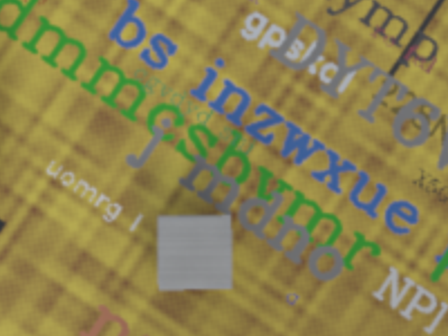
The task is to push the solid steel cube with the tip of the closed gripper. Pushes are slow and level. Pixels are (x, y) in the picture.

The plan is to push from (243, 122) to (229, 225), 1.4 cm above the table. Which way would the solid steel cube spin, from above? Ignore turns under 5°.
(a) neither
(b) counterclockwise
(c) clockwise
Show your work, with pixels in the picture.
In the picture, it goes mostly down.
The center of mass is at (194, 251).
The push's line passes right of the center of mass.
Pushing down, right of the center of mass, turns it clockwise.
Answer: c
